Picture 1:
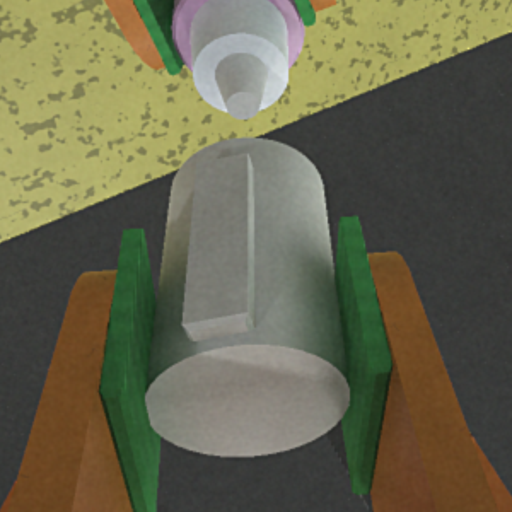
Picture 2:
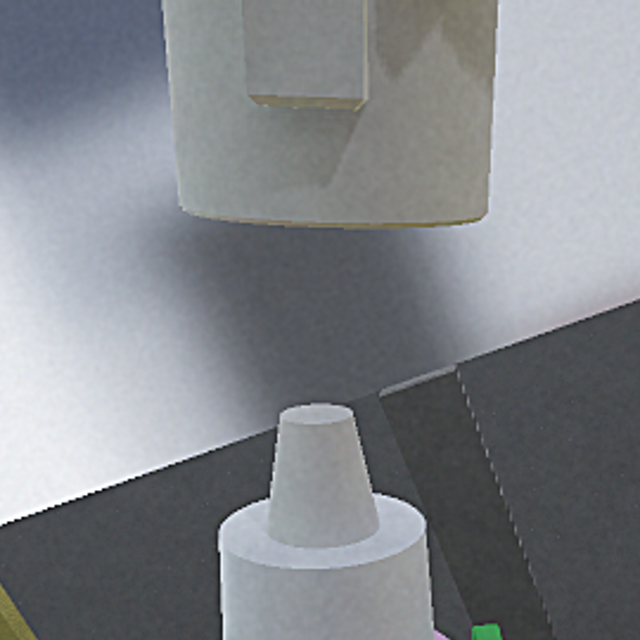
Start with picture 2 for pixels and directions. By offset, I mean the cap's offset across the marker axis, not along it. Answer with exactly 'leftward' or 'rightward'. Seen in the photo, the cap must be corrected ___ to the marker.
leftward
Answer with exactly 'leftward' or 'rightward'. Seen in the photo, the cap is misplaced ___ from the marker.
rightward
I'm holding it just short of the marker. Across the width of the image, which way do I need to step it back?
To the left.
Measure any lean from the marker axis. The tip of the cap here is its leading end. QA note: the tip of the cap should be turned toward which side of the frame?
Right
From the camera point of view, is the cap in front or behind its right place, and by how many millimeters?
Behind, 5.7 mm
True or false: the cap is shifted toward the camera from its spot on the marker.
False
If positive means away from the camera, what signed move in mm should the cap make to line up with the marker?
-5.7 mm
